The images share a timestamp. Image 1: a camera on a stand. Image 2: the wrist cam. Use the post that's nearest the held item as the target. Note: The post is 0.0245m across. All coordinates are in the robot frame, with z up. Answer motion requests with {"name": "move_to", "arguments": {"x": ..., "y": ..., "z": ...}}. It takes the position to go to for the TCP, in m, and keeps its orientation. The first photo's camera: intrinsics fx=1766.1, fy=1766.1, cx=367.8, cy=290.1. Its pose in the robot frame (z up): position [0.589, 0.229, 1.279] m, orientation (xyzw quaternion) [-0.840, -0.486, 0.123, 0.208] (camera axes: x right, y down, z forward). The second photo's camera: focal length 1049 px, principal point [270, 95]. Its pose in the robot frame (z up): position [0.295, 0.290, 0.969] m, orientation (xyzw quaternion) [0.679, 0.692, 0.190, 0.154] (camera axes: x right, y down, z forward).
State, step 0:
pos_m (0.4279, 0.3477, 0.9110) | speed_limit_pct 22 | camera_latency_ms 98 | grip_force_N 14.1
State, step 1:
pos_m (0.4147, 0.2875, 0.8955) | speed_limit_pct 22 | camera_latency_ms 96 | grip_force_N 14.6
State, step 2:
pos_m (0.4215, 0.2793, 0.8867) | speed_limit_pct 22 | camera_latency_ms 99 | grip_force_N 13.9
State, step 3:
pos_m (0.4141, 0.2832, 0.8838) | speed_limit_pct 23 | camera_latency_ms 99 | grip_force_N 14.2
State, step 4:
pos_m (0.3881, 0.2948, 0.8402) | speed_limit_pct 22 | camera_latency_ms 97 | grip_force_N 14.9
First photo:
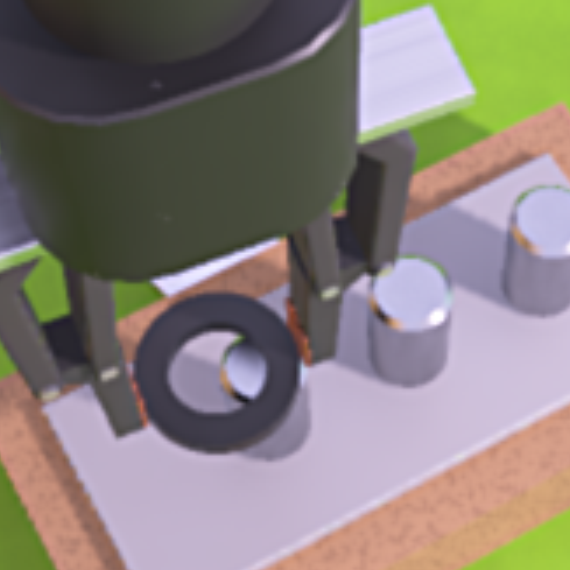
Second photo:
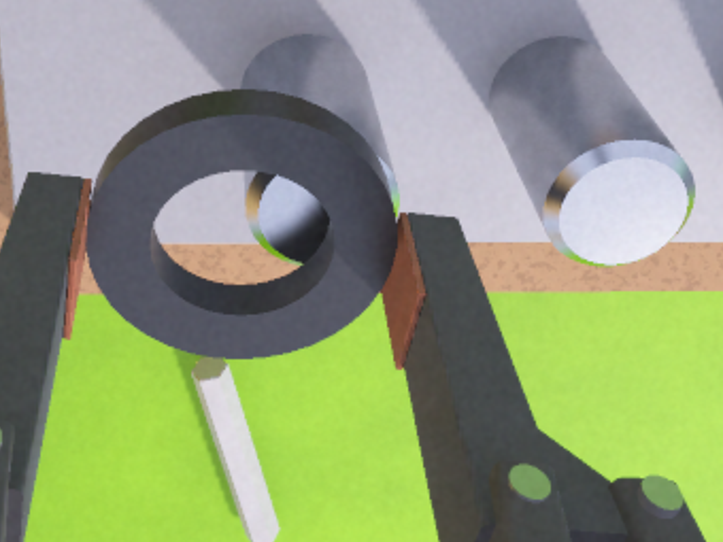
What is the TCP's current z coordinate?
0.8402 m
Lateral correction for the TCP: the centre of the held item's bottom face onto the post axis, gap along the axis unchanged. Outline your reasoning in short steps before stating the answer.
Now at (0.3881, 0.2948, 0.8402)
Move by (0.0015, 0.0129, 0.0000)
x: 0.3881 + 0.0015 = 0.3896
y: 0.2948 + 0.0129 = 0.3077
z: 0.8402 + 0.0000 = 0.8402
Answer: {"name": "move_to", "arguments": {"x": 0.3896, "y": 0.3077, "z": 0.8402}}
